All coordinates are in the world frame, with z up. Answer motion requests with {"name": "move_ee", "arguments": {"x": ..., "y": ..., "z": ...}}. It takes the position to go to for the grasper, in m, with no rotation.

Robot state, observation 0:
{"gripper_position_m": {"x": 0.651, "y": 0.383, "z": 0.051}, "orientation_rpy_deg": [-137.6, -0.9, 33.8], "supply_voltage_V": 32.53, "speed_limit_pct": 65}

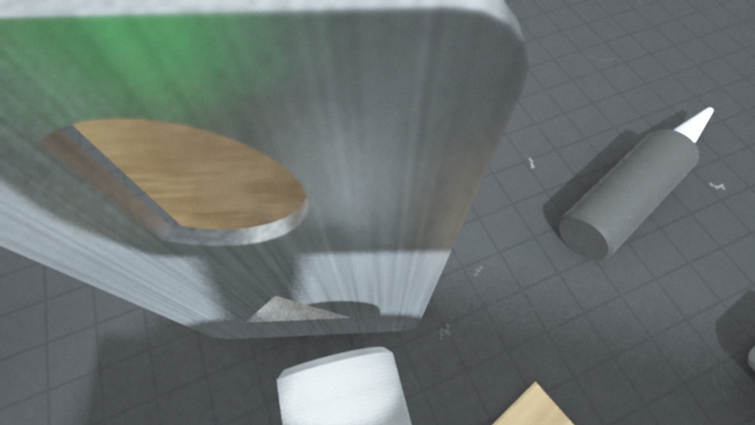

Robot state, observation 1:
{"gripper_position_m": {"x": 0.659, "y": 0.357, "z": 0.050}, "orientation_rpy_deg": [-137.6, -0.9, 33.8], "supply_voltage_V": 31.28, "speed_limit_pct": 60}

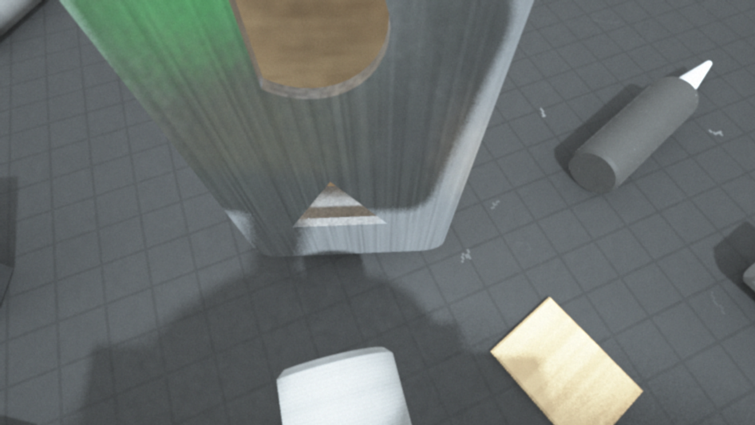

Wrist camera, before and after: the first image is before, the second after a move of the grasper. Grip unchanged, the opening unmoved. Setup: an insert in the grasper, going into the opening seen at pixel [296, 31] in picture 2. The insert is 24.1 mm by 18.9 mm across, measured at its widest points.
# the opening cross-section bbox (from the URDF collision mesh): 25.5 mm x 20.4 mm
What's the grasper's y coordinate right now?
0.357 m
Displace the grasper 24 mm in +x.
{"name": "move_ee", "arguments": {"x": 0.683, "y": 0.357, "z": 0.050}}
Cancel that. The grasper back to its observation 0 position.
{"name": "move_ee", "arguments": {"x": 0.651, "y": 0.383, "z": 0.051}}
